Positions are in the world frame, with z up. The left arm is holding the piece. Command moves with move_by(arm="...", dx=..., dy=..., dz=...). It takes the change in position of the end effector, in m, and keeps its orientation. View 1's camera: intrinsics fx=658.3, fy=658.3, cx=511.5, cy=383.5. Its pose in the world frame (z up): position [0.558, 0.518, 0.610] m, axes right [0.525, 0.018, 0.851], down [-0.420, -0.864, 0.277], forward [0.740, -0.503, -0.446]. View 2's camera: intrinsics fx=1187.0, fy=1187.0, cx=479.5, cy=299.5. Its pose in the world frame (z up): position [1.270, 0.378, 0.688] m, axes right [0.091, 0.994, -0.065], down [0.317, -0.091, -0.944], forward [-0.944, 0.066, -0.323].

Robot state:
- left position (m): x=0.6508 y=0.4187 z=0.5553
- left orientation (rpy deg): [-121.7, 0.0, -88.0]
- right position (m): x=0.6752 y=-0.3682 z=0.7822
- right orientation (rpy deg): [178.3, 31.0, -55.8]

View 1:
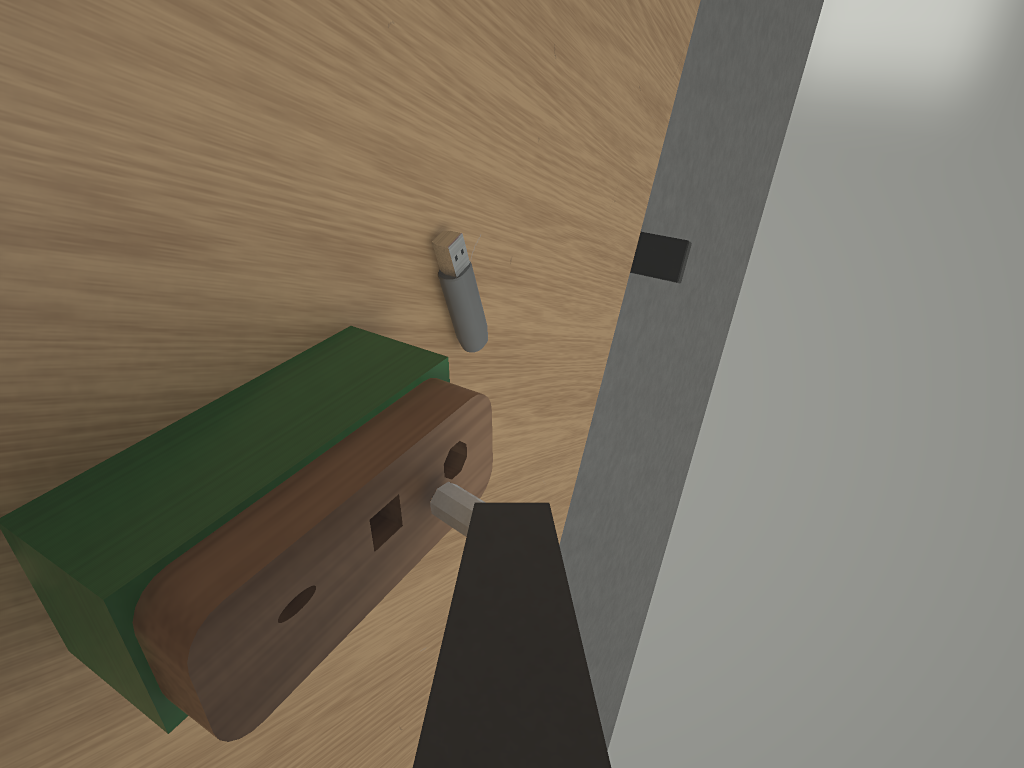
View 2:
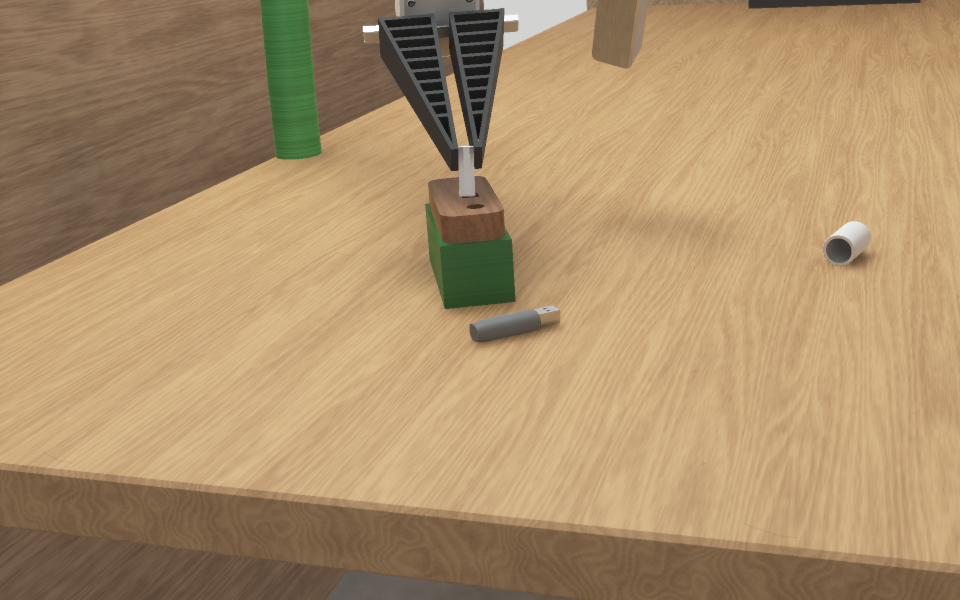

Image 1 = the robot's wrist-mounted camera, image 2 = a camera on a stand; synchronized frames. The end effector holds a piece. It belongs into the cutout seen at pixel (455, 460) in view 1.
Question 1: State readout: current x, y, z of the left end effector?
x=0.6508 y=0.4187 z=0.5553

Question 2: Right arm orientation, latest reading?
[178.3, 31.0, -55.8]

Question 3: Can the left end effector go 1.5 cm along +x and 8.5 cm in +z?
move_by(arm="left", dx=0.0150, dy=0.0000, dz=0.0850)
